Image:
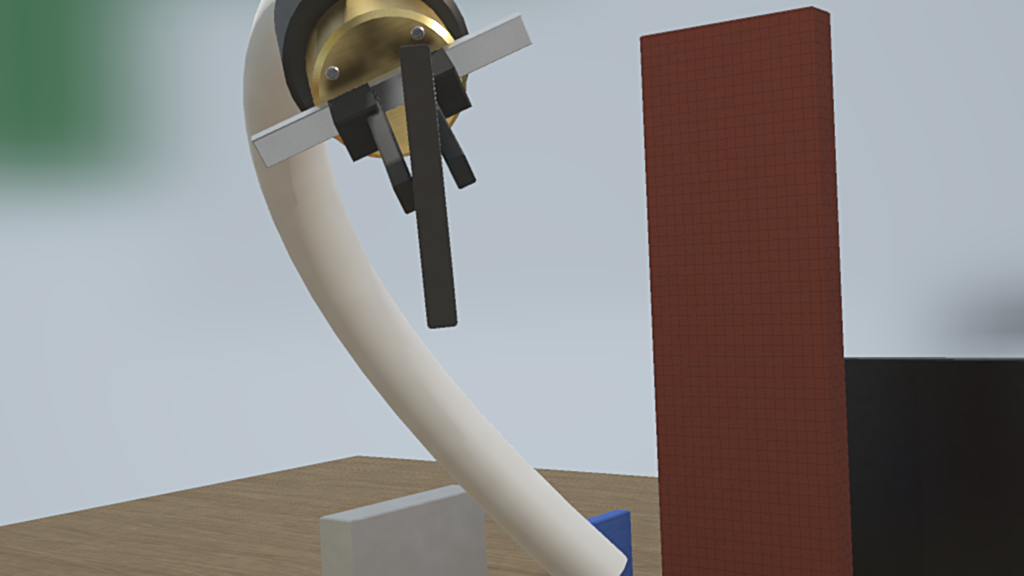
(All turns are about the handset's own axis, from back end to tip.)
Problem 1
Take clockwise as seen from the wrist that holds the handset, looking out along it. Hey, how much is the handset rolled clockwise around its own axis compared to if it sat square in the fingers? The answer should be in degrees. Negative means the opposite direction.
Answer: -19.6

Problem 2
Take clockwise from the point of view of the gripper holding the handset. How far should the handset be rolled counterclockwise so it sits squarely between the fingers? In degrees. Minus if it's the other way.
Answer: -19.6

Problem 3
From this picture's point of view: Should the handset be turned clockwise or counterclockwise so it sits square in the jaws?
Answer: counterclockwise
